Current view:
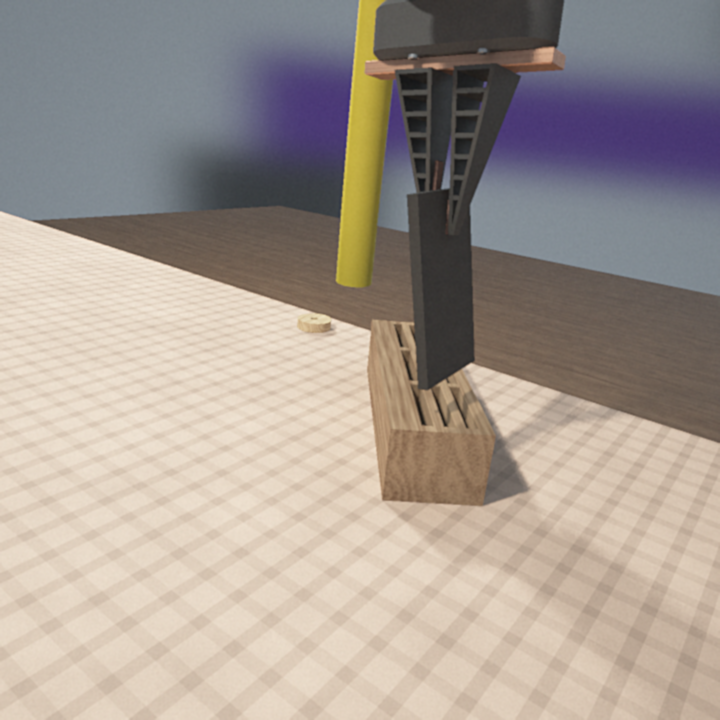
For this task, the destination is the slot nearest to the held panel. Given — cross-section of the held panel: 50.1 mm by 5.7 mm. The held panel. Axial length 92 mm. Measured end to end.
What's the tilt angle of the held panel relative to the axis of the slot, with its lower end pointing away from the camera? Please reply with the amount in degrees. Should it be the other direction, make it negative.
-2
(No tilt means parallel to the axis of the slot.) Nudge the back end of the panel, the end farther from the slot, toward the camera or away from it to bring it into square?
Toward the camera
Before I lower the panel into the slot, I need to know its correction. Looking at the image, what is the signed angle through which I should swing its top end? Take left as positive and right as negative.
-10°
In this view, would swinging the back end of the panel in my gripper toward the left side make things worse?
Yes
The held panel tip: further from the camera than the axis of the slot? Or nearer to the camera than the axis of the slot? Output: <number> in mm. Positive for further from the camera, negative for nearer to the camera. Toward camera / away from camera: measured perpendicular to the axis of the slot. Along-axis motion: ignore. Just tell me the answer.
+1.8
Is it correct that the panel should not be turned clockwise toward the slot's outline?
Yes
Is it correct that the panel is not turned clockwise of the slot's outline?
No
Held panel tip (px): (447, 374)
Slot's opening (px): (442, 404)
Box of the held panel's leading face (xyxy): [417, 360, 474, 390]
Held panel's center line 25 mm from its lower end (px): (445, 327)
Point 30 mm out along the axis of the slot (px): (450, 350)
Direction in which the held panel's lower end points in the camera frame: [0.08, 0.95, 0.29]
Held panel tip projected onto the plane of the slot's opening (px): (443, 403)
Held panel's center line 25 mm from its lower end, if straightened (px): (454, 328)
